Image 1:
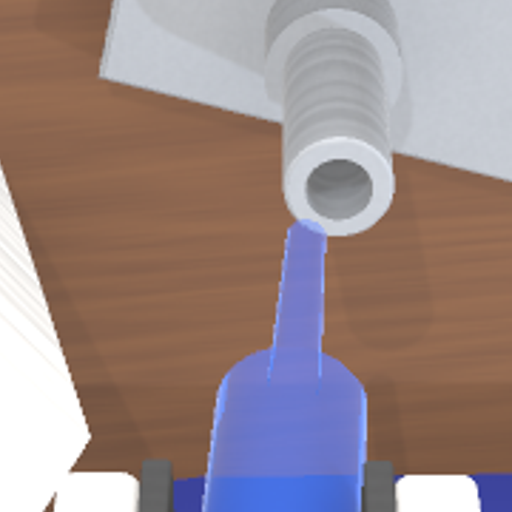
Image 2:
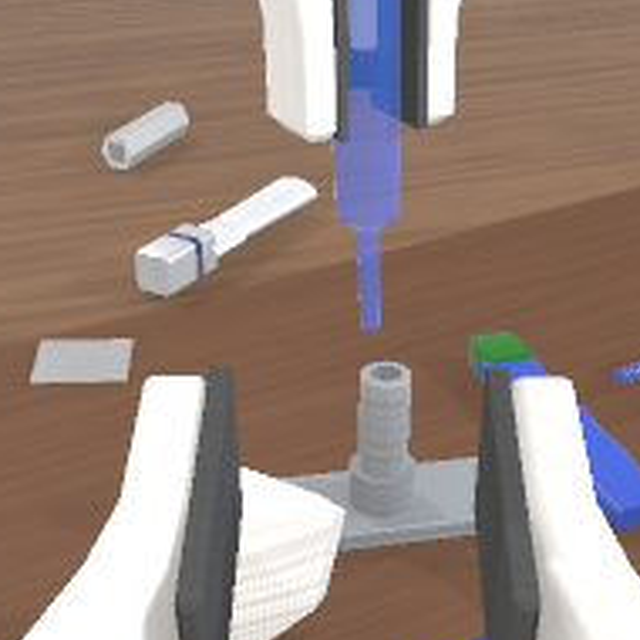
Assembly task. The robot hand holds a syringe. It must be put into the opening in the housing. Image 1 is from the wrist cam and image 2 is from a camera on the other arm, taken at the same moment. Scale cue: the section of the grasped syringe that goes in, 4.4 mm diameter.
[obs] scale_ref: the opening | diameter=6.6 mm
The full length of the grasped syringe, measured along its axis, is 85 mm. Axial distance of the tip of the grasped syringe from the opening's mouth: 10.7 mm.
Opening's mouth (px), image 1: (338,189)
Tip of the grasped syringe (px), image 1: (306,236)
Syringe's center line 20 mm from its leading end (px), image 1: (294,372)
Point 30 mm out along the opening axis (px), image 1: (348,377)
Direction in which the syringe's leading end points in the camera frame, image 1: [0.06, -0.75, 0.66]
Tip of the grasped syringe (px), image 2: (369,326)
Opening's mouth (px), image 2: (385,372)
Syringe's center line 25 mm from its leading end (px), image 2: (367,210)
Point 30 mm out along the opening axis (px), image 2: (390,236)
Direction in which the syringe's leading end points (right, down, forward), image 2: [0.02, 0.78, 0.63]
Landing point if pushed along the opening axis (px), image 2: (368,372)
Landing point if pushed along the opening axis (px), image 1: (304,175)

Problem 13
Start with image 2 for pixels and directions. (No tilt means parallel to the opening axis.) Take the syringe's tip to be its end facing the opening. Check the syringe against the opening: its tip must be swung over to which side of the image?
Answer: Left

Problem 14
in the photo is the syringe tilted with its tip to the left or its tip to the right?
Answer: right

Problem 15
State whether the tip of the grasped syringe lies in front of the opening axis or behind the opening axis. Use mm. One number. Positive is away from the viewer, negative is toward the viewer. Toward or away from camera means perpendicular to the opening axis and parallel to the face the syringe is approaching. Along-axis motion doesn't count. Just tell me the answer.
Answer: -0.3

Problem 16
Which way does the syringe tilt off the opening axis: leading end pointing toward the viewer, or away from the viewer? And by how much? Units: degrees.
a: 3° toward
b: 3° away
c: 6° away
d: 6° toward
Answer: b

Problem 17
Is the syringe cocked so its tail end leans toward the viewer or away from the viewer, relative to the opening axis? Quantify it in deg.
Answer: Toward, 3°

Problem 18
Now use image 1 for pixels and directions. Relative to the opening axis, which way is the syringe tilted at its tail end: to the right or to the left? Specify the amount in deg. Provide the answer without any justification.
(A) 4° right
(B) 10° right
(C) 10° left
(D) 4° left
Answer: D

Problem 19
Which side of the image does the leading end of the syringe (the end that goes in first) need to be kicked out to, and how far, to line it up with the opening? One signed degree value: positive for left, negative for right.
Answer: 4°
